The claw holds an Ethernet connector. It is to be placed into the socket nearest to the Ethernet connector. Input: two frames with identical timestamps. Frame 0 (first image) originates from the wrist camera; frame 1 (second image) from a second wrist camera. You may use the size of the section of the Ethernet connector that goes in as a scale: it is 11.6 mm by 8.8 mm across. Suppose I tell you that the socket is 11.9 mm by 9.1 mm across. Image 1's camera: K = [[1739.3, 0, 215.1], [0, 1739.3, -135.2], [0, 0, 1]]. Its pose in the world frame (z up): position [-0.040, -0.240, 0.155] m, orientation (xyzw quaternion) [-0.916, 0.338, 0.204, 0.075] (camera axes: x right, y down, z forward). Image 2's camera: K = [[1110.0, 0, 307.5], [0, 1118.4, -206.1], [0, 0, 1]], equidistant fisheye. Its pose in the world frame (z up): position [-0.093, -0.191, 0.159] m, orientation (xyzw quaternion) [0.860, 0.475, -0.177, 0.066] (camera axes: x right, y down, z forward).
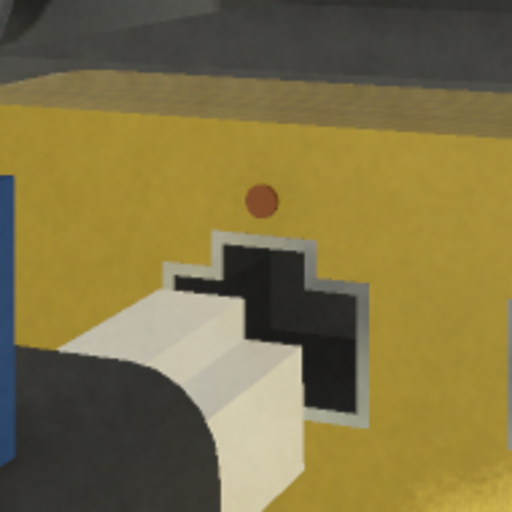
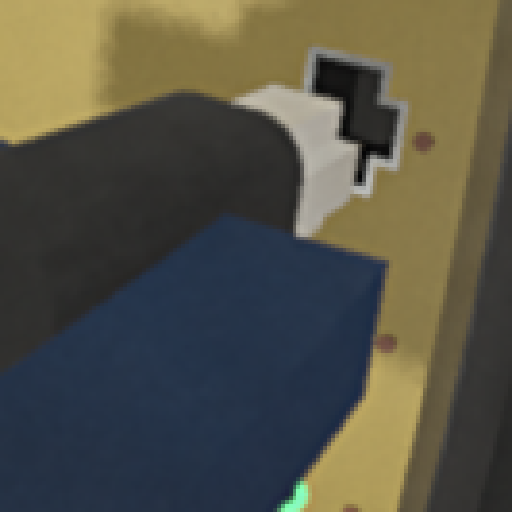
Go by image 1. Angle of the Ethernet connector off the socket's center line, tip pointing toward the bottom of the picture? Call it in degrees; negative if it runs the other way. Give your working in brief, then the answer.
Tip at (205, 393)
10 mm back along its center line: (117, 458)
If it were straight, that would be at (117, 449)
The difference has a component of 9.0 px toward the bottom of the picture
At about 20.44 px/mm, that's 9.0 / 20.44 = 0.4 mm
Its rear end leans asin(0.4 / 10) = 2° that way, so its tip points toward the top of the picture
Final answer: -2

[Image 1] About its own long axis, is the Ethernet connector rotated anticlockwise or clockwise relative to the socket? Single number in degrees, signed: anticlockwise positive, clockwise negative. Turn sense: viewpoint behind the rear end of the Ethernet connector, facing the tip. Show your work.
Across its tip, its midline runs from (203, 312) to (206, 473)
Matched to the socket, that would run from (203, 312) to (206, 473)
So it's rolled about 0°
Final answer: 0

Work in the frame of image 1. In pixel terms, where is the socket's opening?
(263, 342)

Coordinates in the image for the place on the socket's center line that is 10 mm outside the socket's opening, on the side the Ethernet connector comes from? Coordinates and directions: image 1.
(189, 388)

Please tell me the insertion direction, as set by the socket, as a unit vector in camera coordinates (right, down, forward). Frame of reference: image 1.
[0.42, 0.00, 0.91]

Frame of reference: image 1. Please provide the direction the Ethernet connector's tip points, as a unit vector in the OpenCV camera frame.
[0.42, -0.04, 0.90]

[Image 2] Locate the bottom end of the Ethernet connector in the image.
(298, 155)

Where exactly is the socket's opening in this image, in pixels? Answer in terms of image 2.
(340, 121)

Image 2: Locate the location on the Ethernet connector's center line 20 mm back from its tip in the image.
(184, 217)

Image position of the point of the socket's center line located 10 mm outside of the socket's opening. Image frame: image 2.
(301, 145)

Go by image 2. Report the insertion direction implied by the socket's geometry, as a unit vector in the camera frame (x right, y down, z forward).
[0.37, 0.05, 0.93]

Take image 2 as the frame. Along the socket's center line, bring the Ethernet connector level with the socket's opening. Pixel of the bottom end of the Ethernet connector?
(337, 130)

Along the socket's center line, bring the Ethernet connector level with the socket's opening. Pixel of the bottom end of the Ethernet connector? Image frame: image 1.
(277, 346)
